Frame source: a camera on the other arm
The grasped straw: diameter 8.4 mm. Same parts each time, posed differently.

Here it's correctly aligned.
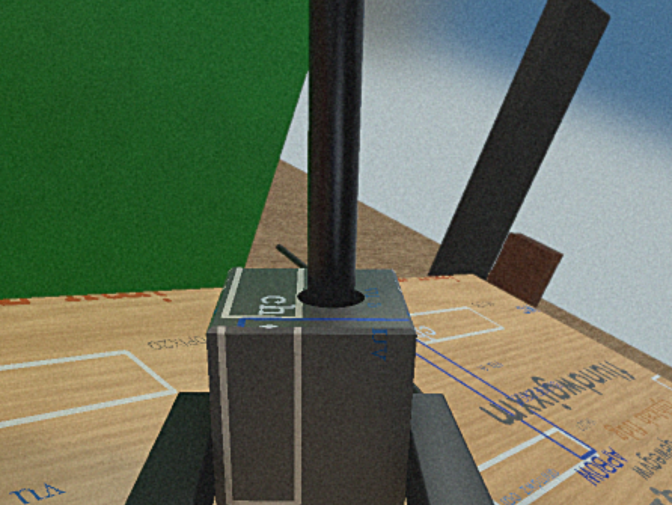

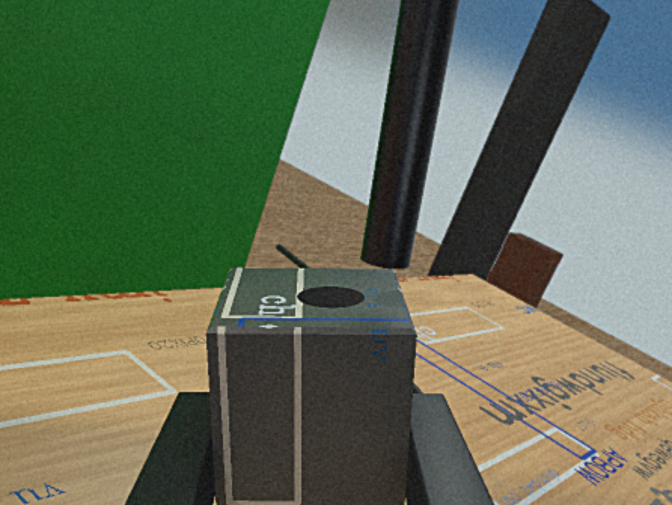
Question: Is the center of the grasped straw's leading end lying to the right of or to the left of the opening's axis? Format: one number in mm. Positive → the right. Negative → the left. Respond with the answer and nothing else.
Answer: 9.1
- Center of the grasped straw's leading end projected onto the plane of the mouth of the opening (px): [382, 303]

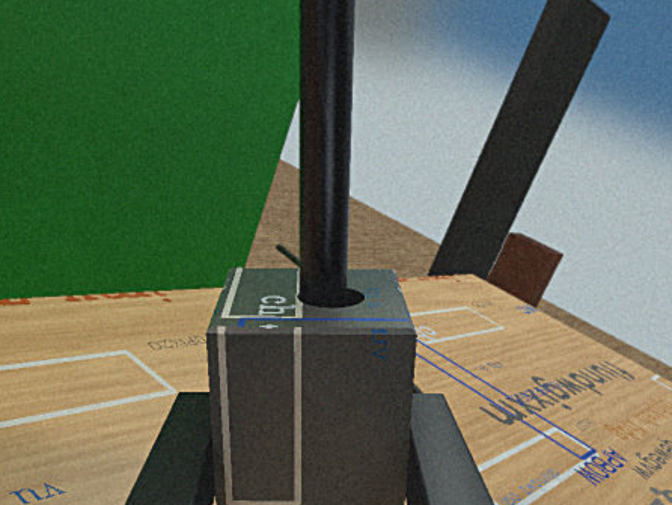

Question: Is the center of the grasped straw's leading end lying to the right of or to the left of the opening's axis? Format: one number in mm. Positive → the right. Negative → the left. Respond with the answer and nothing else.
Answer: -1.4
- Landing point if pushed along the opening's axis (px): [323, 296]

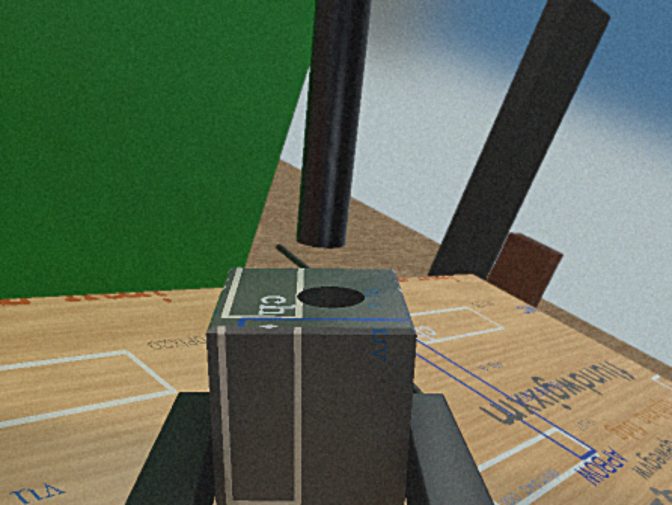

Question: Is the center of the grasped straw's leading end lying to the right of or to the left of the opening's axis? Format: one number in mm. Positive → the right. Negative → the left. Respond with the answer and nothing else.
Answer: -1.9
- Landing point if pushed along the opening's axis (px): [319, 299]

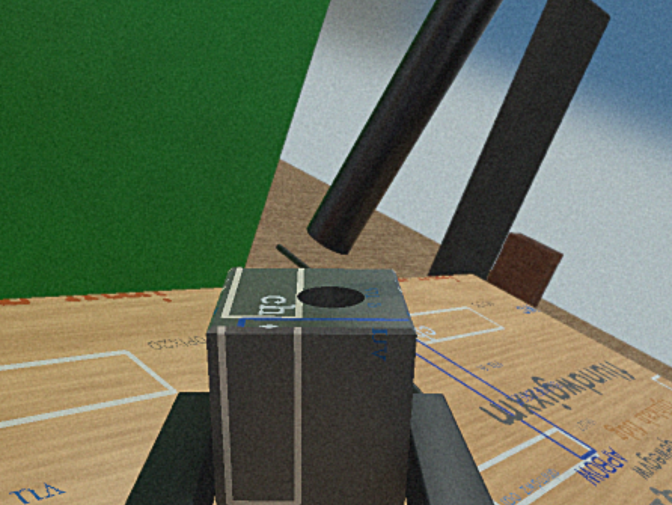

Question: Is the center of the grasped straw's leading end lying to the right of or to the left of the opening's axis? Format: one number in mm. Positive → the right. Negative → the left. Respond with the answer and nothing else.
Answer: -0.7
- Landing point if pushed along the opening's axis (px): [326, 296]

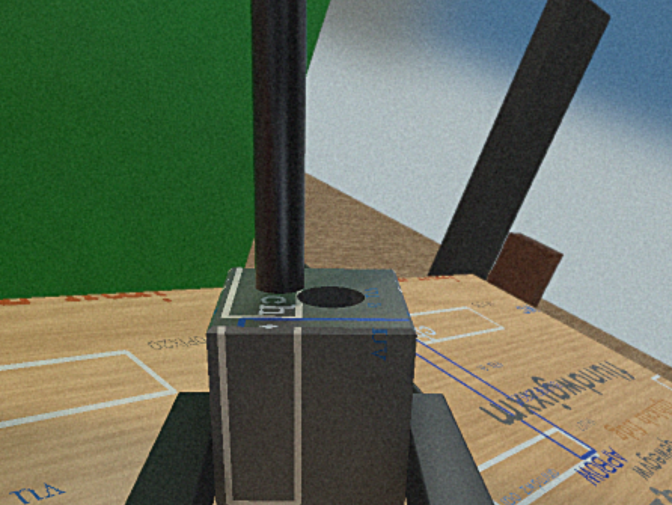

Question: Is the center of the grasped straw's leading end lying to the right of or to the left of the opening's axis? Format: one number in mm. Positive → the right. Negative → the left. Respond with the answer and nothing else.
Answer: -8.9
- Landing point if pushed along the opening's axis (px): [279, 300]

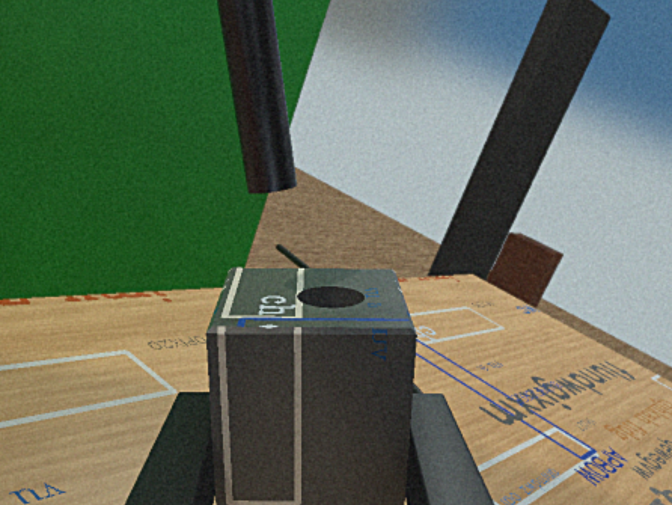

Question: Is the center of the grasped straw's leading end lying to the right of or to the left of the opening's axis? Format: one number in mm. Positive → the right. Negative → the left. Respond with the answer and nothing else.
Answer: -10.1
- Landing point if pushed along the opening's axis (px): [274, 293]

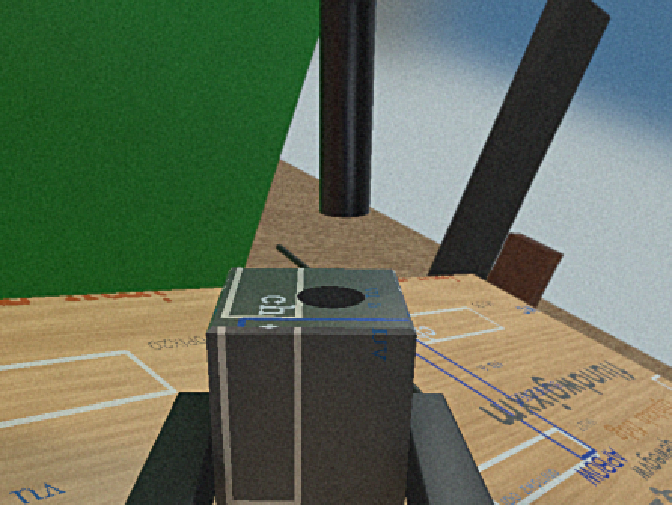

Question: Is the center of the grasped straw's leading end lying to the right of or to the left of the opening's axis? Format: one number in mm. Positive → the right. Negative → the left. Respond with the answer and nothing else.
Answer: 2.0
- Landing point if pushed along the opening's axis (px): [342, 297]
